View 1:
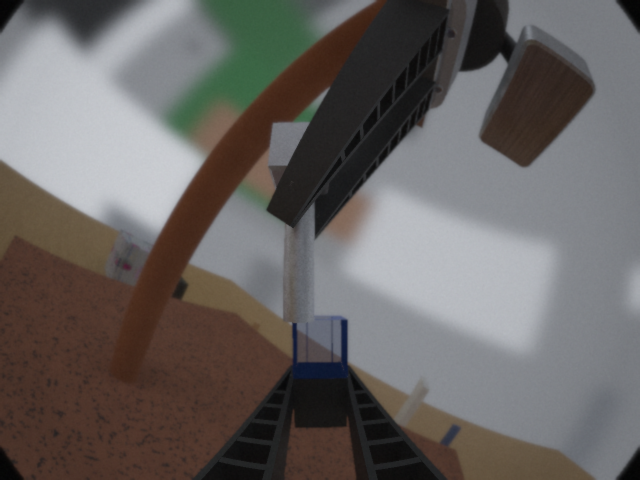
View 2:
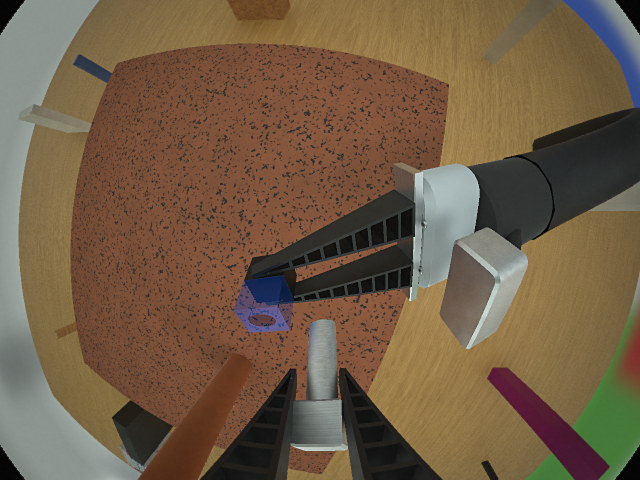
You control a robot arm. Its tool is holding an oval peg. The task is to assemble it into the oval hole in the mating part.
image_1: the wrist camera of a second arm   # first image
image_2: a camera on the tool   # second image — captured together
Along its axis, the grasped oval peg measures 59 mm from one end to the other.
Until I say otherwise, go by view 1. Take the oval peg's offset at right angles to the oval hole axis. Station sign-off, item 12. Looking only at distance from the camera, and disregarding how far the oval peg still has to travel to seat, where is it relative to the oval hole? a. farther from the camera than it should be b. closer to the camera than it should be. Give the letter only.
b

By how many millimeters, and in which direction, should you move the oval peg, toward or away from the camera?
29 mm away from the camera

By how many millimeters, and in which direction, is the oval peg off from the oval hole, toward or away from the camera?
29 mm toward the camera

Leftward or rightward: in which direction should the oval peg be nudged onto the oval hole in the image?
Rightward
